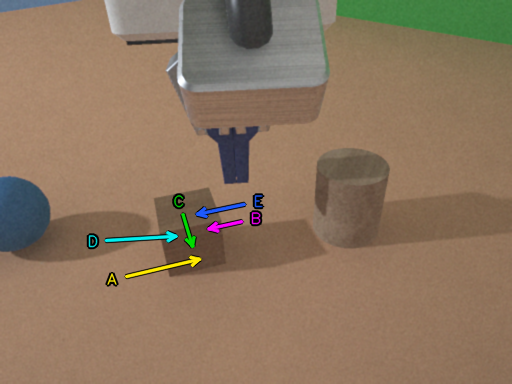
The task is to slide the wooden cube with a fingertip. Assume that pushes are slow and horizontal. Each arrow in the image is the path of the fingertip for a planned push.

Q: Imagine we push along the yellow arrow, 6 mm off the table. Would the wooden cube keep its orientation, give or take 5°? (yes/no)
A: no
